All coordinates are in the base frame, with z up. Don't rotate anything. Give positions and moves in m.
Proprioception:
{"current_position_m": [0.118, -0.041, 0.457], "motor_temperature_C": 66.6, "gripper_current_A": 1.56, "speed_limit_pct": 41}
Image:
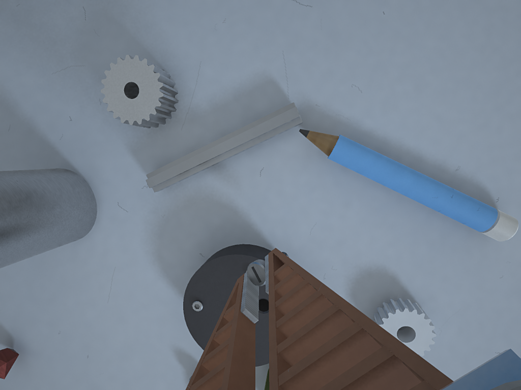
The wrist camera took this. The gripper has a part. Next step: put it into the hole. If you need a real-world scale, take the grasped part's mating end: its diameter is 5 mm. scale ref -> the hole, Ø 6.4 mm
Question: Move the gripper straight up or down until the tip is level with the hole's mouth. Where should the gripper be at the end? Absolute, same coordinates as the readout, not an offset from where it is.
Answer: [0.118, -0.041, 0.454]
